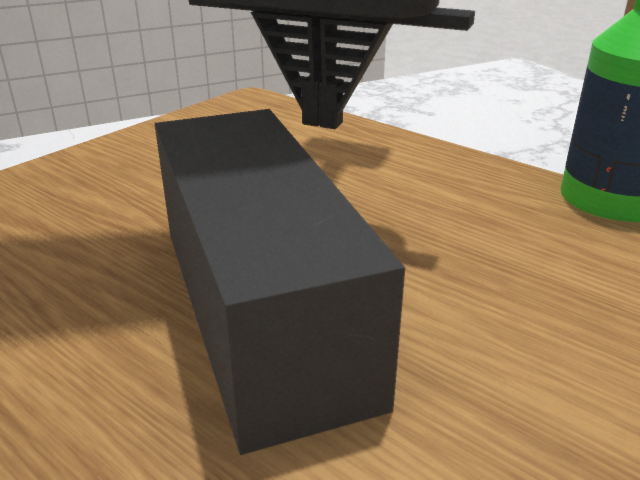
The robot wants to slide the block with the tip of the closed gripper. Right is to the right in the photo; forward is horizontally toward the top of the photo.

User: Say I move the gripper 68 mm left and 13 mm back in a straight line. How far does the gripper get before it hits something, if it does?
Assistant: About 13 mm
